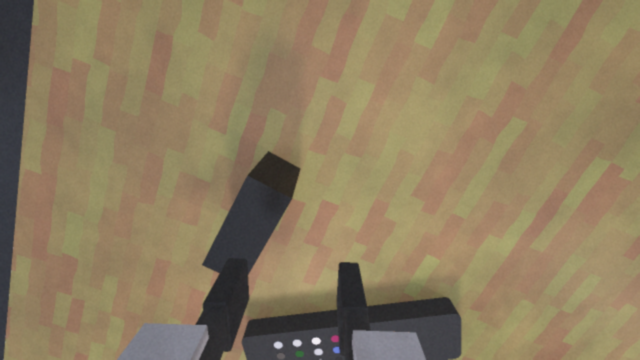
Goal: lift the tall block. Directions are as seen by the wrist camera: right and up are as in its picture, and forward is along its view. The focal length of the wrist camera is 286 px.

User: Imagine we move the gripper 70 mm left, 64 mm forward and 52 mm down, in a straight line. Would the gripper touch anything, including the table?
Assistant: No.

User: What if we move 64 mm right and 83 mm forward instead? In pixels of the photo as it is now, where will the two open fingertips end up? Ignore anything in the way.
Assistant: (367, 238) and (420, 240)
